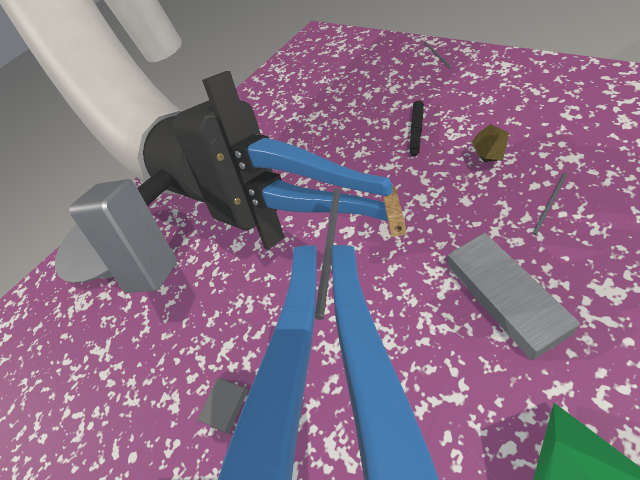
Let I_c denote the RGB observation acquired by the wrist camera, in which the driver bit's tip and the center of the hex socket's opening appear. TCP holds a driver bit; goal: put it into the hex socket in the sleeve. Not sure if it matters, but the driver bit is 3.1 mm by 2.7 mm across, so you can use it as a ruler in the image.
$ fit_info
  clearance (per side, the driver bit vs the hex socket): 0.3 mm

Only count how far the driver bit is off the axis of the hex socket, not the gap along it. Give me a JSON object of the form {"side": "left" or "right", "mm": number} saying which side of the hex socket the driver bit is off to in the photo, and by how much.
{"side": "left", "mm": 24.1}
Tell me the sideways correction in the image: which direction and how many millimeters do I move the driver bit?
Right, 24.1 mm
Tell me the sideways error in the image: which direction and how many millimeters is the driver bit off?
Left, 24.1 mm
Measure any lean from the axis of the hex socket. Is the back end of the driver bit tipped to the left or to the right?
left
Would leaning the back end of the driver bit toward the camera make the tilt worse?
No
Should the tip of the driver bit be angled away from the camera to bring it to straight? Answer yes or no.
yes
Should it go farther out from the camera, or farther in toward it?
Farther out from the camera, 23.9 mm.
